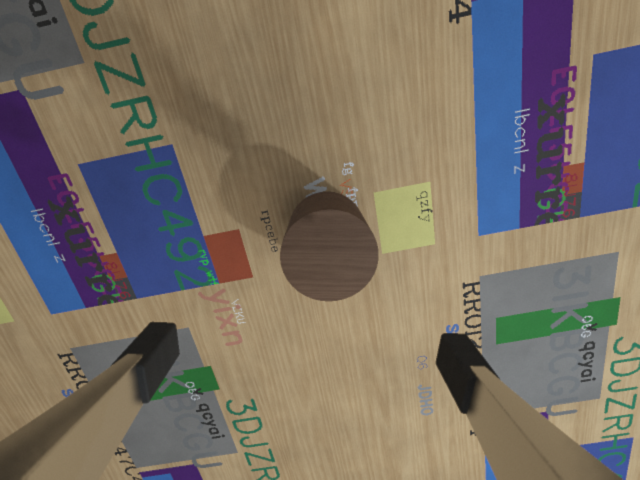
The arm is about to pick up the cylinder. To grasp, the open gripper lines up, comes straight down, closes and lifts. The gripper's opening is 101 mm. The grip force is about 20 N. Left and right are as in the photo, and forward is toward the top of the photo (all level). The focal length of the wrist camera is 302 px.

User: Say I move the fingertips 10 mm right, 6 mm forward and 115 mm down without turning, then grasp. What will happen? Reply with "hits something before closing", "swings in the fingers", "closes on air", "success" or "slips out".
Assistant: success

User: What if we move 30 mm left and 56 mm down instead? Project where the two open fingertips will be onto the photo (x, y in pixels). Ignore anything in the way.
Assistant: (169, 276) and (348, 283)
